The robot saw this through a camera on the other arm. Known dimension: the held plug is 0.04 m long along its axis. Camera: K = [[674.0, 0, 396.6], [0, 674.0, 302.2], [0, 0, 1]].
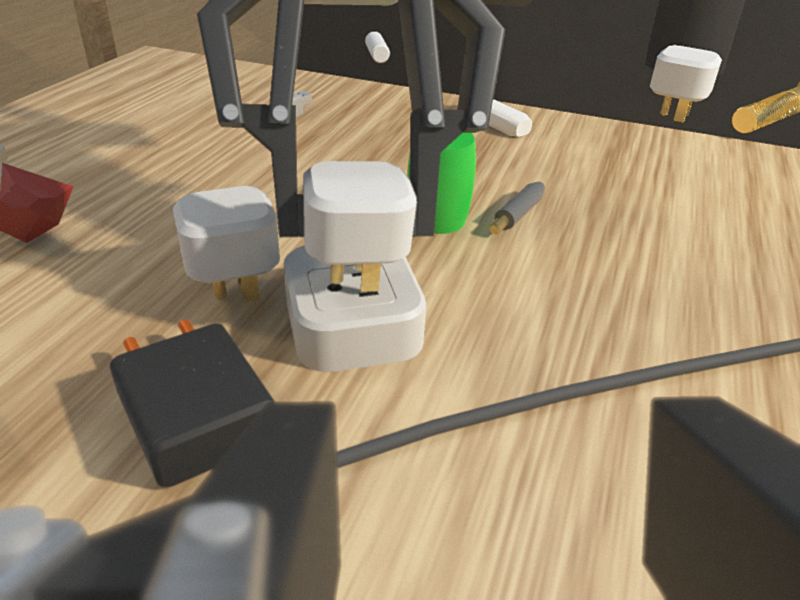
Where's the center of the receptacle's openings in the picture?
x=350, y=285
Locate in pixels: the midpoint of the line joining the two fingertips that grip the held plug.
x=356, y=236
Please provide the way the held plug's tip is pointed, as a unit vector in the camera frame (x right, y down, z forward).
[-0.09, 0.79, 0.61]
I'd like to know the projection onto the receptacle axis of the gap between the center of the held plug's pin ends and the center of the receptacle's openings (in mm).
2.2 mm
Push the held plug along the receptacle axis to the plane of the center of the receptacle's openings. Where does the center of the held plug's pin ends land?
x=353, y=285
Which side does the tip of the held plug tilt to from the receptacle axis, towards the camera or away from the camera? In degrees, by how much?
away, 1°
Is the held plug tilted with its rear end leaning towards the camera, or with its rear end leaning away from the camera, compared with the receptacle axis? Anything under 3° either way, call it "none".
none
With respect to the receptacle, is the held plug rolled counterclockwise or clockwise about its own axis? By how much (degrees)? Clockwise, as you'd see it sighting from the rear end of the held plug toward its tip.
clockwise, 5°
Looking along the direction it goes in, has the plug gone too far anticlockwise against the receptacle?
No
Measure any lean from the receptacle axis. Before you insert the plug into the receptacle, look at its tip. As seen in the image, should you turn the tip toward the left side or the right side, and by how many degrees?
The right side, 3 degrees
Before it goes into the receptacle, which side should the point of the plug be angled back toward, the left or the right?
It should be angled back toward the right.
